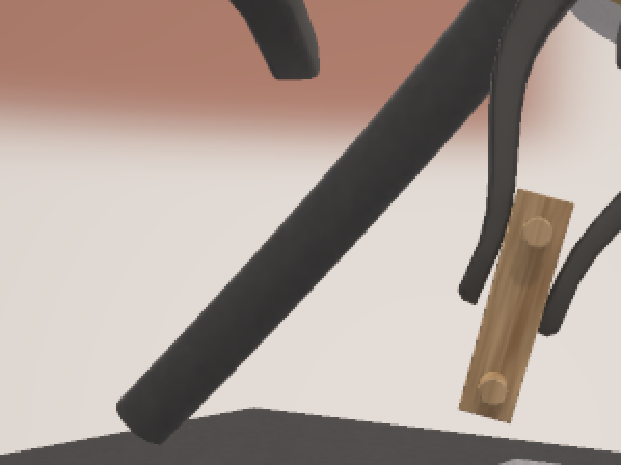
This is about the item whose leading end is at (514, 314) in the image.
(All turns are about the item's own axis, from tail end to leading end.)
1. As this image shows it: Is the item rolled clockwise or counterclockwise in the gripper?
Counterclockwise
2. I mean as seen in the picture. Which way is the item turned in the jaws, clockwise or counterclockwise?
Counterclockwise
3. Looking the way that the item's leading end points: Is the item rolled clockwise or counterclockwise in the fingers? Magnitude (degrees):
Clockwise, 8°
